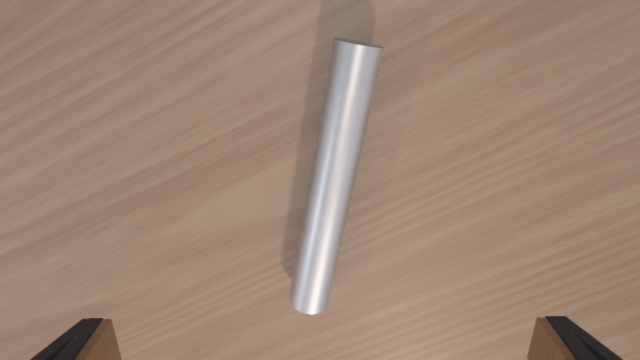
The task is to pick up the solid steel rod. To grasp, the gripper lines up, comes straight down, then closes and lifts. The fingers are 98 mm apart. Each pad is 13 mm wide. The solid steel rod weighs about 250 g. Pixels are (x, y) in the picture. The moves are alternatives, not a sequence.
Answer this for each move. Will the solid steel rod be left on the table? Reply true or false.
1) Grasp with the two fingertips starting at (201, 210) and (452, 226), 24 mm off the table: true
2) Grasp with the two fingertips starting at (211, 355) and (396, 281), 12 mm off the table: true
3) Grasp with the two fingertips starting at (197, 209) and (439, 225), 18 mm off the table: true
